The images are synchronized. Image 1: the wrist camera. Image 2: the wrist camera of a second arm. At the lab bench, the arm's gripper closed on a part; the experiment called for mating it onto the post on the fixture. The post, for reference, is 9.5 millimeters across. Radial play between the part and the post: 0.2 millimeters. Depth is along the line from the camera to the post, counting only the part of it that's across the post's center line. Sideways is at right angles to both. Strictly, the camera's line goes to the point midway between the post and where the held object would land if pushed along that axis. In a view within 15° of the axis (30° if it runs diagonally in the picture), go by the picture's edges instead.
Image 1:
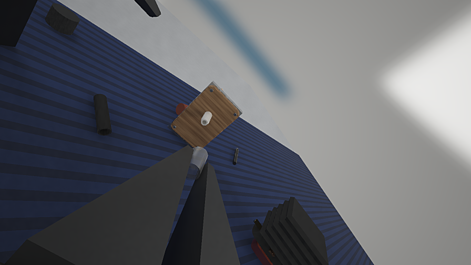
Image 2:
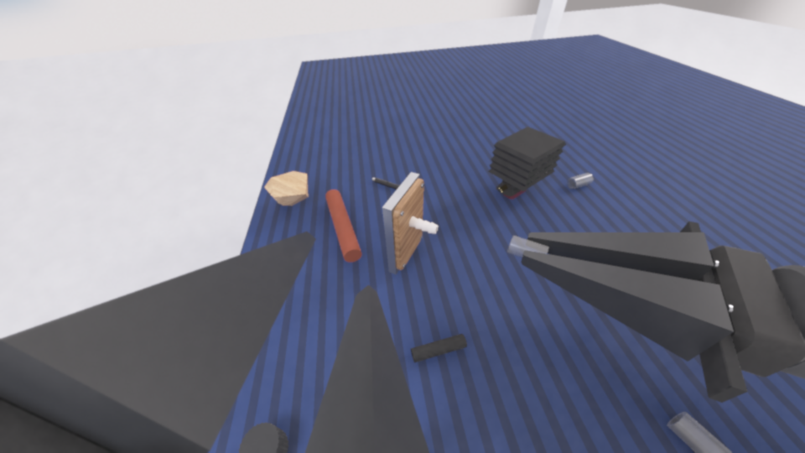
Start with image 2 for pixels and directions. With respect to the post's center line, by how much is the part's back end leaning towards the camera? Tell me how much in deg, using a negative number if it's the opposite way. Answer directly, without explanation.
3

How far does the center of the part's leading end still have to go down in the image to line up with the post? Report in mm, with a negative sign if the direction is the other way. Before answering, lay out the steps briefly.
Leading end at (510, 243), post at (436, 229)
Gap along the axis ≈ 58.9 mm
Pushed straight on, it lands at (440, 221)
Its miss has a component of 8.6 px up in the image
Scale that way ≈ 1.17 px/mm
Offset = 8.6 / 1.17 = 7.4 mm
Final answer: 7.4

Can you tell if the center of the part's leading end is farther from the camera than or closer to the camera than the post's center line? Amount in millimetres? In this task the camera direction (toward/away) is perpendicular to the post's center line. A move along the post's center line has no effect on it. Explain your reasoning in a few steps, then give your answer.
Image 2: leading end at (510, 243), post at (436, 229)
Image 1: leading end at (199, 154), post at (204, 122)
Let g be the gap along the axis, d the offset away from image 2's camera, and s the offset downward in image 2
s ≈ -7.4 mm
In image 2 it looks 58.3 mm out along the axis: 0.98 g + 0.22 d = 58.3
In image 1 it looks 25.2 mm out along the axis: 0.42 g + 0.81 d + 0.4 s = 25.2
Solving: g = 58.5 mm, d = 4.4 mm
Final answer: 4.4 mm farther
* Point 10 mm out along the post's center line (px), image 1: (202, 125)
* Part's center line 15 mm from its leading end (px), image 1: (194, 163)
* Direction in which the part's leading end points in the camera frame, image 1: [0.07, -0.37, 0.93]
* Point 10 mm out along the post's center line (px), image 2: (447, 233)
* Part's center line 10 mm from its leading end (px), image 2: (523, 248)
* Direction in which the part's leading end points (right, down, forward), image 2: [-0.86, -0.32, 0.40]
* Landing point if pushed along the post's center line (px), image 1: (211, 126)

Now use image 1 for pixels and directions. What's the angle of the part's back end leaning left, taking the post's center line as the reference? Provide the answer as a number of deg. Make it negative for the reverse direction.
3

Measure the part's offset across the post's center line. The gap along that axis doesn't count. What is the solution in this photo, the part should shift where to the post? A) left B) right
A

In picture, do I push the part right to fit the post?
No
